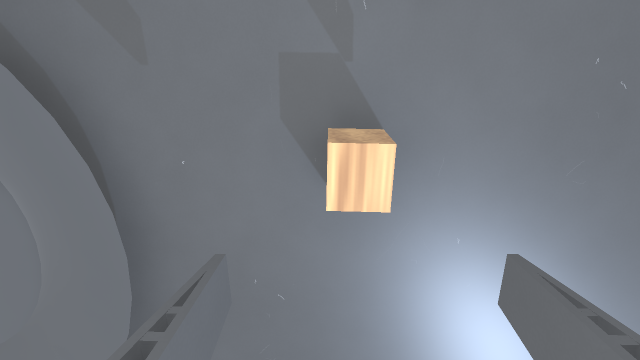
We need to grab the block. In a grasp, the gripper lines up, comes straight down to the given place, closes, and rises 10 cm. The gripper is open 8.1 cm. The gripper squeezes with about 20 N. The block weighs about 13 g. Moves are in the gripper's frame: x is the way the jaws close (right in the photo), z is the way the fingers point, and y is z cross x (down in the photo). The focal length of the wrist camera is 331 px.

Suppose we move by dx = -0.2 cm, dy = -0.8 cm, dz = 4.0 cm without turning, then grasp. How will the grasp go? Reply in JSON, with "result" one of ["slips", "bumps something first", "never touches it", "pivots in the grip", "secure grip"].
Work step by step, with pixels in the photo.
Open fingertips: (250, 203) and (451, 202)
Their height above the table: 2.7 cm
Way in: clear.
The fingers overlap it by 0.4 cm from their tips.
Width at the pads: 2.5 cm
Once gripped, the pads press on it head-on.
Weight: about 13 g
Center of mass: (356, 167), 1.0 cm horizontally from the middle of where it's gripped
The pads can hold that.
Answer: {"result": "secure grip"}

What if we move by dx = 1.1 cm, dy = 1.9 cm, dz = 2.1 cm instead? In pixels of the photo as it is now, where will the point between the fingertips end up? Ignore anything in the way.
(387, 289)

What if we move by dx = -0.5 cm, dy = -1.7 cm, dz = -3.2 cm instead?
(356, 308)

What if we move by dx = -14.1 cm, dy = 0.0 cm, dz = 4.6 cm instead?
(34, 214)

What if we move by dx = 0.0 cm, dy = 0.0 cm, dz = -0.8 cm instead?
(367, 297)

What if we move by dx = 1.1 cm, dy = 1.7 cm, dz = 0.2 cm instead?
(396, 322)

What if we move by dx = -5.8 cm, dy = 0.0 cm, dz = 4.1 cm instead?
(215, 220)

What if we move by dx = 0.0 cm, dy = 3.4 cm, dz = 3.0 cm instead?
(354, 306)
